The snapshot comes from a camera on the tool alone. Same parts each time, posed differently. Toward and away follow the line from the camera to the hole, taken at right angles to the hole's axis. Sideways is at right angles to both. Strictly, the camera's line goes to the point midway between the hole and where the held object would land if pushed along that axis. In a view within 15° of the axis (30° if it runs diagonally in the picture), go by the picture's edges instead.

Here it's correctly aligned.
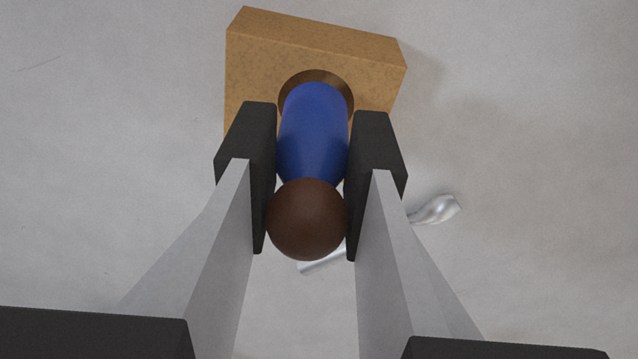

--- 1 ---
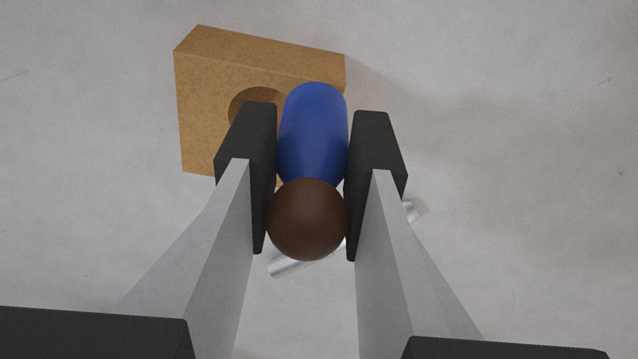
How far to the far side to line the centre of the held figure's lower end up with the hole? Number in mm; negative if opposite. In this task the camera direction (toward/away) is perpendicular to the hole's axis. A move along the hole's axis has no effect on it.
10
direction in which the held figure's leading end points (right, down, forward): [0.04, -0.65, 0.76]

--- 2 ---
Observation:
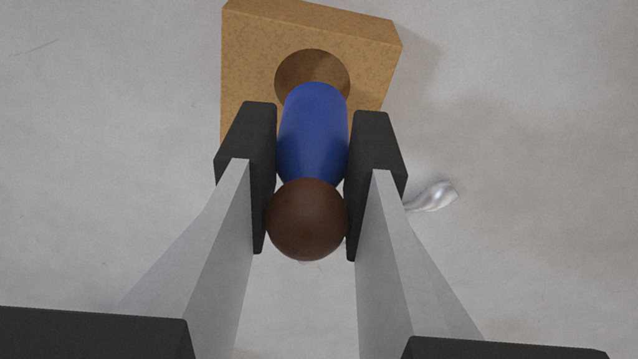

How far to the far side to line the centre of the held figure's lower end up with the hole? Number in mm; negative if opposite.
-4
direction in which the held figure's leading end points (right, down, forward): [0.04, -0.65, 0.76]

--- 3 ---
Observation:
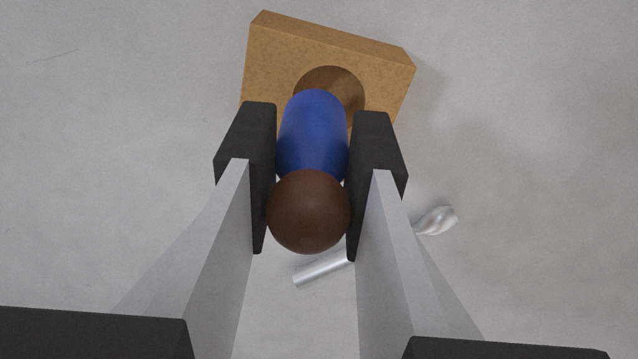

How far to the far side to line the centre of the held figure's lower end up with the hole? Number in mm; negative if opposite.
-2
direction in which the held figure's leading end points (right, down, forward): [0.03, -0.56, 0.83]

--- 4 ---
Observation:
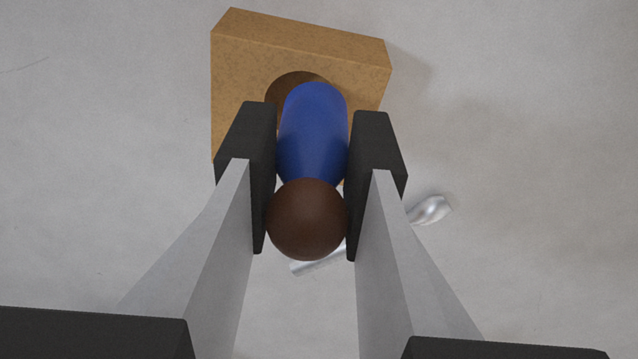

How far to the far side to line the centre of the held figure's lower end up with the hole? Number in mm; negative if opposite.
1
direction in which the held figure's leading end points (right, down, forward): [0.04, -0.65, 0.76]

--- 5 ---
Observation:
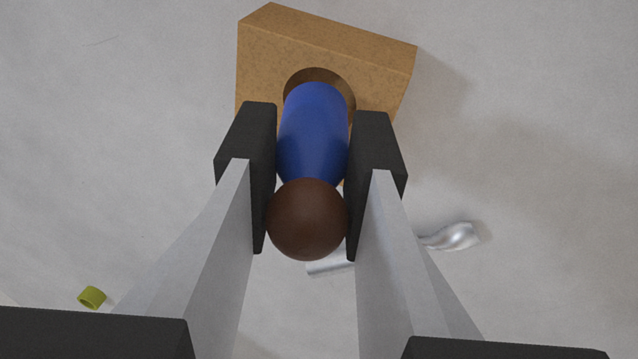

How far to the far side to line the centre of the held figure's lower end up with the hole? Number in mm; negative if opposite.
0
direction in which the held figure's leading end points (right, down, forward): [0.04, -0.65, 0.76]
